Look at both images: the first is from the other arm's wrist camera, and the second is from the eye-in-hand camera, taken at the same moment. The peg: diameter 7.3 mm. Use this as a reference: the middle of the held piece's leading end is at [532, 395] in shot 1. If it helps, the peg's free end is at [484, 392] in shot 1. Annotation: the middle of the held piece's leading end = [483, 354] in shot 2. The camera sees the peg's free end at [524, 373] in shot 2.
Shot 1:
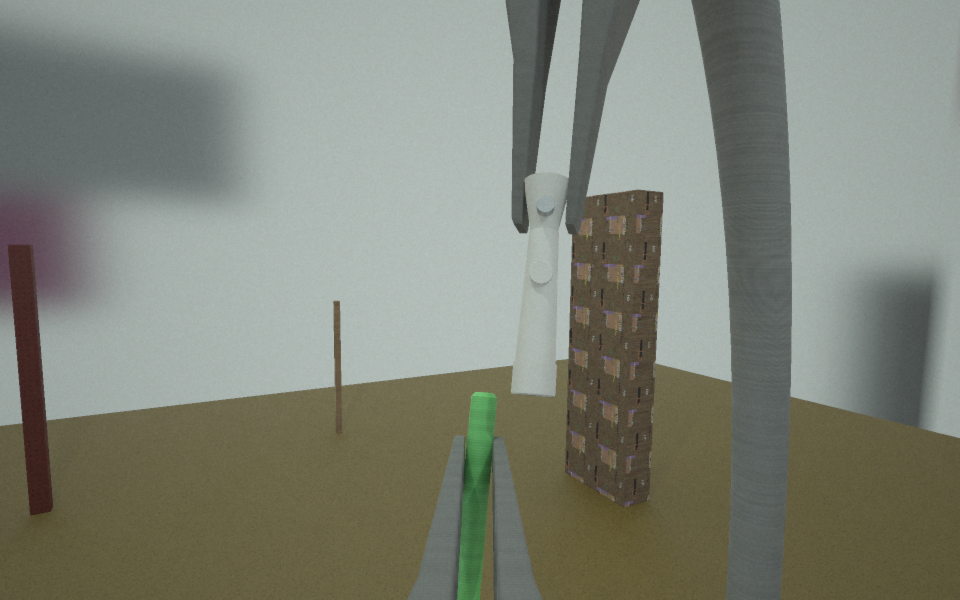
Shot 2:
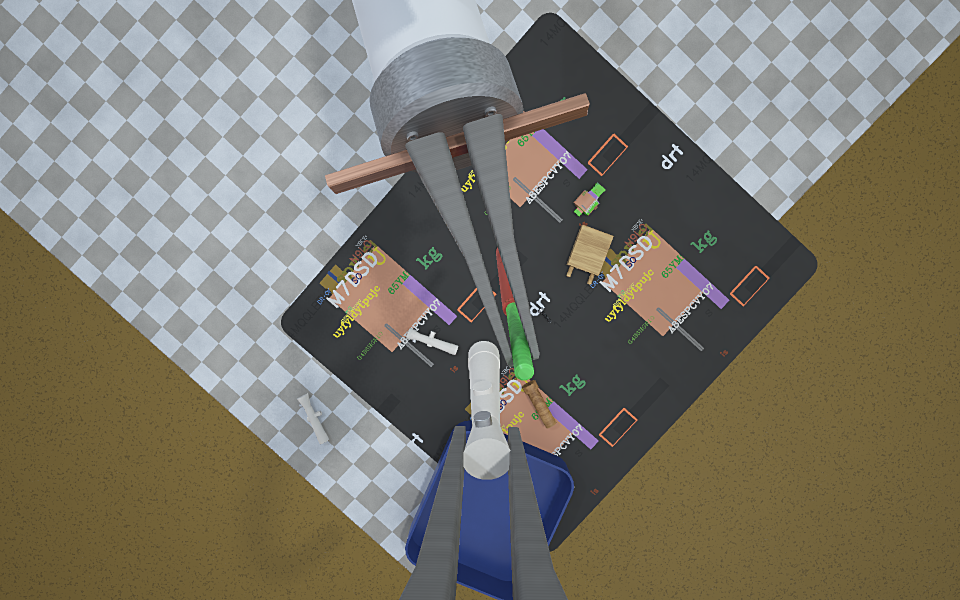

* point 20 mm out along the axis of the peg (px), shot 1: [491, 322]
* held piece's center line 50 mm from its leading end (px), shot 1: [545, 211]
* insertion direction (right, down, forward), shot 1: [-0.09, 0.98, -0.19]
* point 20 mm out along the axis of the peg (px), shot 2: [529, 403]
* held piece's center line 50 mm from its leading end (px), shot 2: [486, 439]
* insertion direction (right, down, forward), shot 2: [-0.01, -0.37, 0.93]
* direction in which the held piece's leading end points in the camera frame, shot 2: [-0.01, -0.37, 0.93]
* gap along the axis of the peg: 0 mm
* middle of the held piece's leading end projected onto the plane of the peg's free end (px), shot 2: [483, 354]
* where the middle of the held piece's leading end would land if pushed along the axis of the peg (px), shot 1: [532, 396]

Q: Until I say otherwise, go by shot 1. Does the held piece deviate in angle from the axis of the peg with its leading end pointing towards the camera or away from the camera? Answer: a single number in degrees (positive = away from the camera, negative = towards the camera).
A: 0

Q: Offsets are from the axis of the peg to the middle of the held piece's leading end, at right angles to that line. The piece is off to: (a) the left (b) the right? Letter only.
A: b

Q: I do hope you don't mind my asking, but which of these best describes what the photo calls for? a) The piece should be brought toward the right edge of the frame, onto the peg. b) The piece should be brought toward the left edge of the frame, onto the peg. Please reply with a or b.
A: b

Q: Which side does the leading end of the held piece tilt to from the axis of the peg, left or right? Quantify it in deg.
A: 0°

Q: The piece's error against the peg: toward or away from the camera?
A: Toward

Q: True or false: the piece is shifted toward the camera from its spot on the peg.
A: True
